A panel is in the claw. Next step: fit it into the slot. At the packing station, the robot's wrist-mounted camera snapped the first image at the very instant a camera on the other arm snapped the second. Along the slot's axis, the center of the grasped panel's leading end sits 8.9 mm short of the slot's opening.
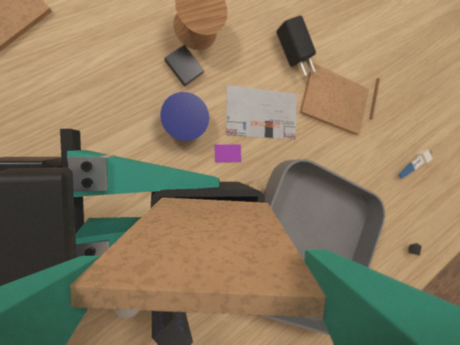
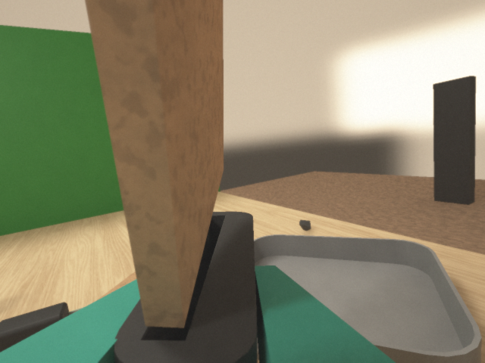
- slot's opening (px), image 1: (211, 201)
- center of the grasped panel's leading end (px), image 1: (215, 204)
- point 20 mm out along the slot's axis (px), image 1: (219, 209)
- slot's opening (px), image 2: (202, 249)
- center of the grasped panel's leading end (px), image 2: (200, 216)
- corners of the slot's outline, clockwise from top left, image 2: (208, 215), (225, 215), (185, 339), (142, 339)
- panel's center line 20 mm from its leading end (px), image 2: (197, 138)
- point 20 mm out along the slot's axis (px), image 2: (199, 172)
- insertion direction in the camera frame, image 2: [0.02, 0.99, 0.16]
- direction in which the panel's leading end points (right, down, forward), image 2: [-0.03, 0.91, 0.42]
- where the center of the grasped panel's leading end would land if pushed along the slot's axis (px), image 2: (202, 249)
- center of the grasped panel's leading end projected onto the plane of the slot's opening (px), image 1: (211, 201)

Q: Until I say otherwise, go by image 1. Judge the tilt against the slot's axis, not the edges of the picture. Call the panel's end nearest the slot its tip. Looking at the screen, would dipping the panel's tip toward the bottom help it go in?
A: Yes

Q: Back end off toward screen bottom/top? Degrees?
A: Toward screen bottom, 2°

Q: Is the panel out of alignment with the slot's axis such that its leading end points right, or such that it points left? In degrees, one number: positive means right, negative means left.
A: 16

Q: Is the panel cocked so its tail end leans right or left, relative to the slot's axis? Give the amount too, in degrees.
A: 16 degrees left

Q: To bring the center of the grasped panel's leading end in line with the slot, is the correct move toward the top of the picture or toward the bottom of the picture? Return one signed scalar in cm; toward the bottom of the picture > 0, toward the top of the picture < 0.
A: 0.01

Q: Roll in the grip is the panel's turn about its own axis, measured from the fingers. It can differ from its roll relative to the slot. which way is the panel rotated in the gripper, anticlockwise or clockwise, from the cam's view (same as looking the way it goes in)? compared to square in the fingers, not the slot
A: clockwise
